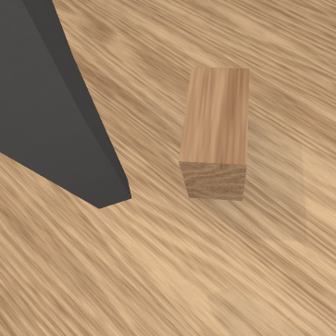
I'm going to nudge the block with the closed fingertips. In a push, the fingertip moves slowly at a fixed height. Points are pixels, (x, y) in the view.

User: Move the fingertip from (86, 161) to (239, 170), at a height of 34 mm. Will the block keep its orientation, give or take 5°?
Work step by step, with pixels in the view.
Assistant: In the view, it goes mostly right.
The center of mass is at (217, 136). Projected to the push's height, it's at (217, 127).
The push's line passes below the center of mass.
Pushing right, below the center of mass, turns it counterclockwise.
Answer: No
